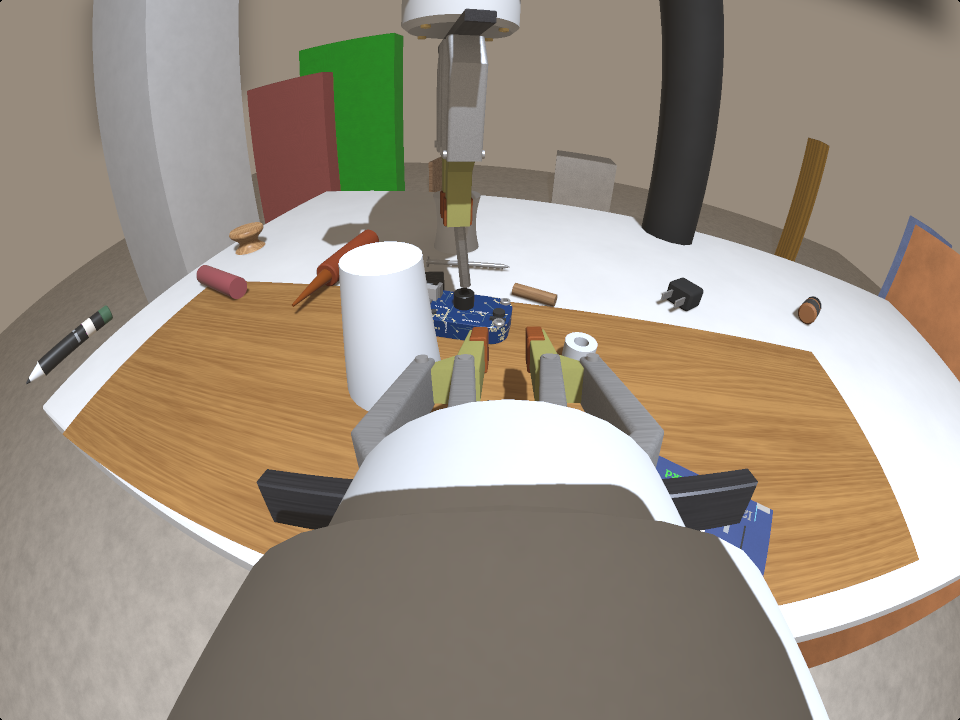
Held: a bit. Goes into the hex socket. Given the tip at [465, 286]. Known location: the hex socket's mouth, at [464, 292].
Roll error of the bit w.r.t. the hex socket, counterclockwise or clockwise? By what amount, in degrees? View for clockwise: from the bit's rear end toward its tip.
Can't tell exactly from this view: probably between 7 degrees clockwise and 37 degrees counterclockwise. I'd look again from closer, or from another side.

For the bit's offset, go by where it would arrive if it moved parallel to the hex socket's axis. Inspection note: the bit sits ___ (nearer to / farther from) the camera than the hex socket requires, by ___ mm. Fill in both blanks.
Farther from, 2.6 mm

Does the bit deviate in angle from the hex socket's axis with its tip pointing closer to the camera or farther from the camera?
closer
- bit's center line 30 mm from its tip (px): [460, 239]
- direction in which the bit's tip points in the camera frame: [0.08, 0.86, 0.50]
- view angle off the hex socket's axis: 61 degrees
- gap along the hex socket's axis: 2.8 mm
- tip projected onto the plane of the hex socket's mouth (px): [465, 290]
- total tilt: 12 degrees
